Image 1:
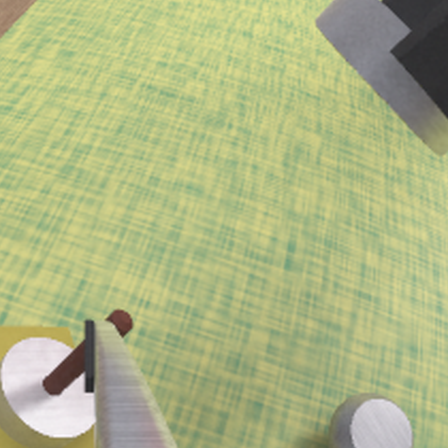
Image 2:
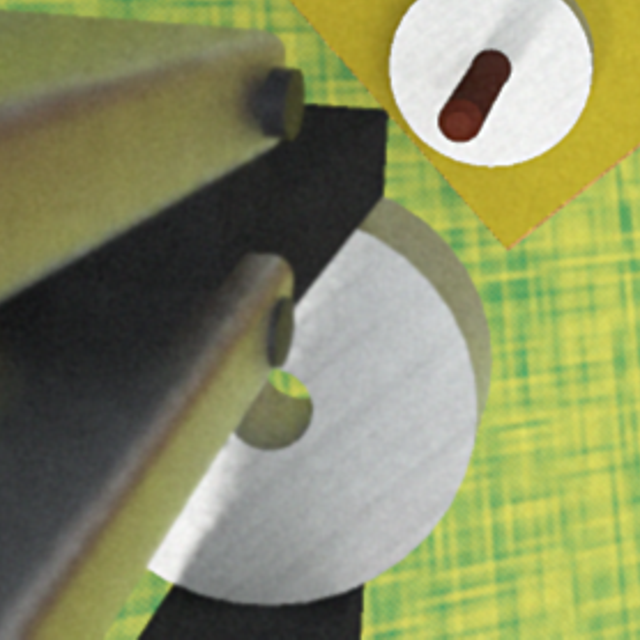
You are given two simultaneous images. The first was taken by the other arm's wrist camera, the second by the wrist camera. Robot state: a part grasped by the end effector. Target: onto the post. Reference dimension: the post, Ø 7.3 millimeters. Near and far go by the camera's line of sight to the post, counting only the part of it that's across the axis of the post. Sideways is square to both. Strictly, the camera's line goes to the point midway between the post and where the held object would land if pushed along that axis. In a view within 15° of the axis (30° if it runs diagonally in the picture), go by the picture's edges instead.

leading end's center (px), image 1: x=381, y=85
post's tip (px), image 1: x=125, y=316
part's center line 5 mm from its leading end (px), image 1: x=397, y=70
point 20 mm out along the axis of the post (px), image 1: x=169, y=275
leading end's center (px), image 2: x=302, y=360
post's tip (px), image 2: x=458, y=123
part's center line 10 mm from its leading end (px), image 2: x=277, y=398
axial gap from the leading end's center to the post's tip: 89.4 mm
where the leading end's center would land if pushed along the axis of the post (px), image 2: x=438, y=140
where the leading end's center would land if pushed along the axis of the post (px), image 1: x=137, y=317
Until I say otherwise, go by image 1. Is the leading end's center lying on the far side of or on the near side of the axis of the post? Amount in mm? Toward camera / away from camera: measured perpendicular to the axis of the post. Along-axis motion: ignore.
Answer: 3.5 mm to the far side
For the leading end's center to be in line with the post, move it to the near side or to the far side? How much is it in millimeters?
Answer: 3.5 mm to the near side
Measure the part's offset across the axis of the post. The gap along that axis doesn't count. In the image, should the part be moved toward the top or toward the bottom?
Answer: Top
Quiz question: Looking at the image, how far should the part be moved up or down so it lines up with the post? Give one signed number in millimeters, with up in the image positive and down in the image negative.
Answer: +2.2 mm
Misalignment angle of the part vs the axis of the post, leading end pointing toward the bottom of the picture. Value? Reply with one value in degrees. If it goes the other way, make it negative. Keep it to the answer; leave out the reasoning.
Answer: 0
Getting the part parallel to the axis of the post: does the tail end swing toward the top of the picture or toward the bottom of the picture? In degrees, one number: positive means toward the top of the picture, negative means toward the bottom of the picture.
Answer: 0
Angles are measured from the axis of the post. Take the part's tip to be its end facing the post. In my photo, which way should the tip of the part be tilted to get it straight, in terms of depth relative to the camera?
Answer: Toward the camera
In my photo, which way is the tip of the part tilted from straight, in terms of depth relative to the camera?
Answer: Away from the camera
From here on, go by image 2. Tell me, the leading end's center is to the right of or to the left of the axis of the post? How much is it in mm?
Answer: 1.4 mm left
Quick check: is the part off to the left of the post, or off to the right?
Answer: It's off to the left.
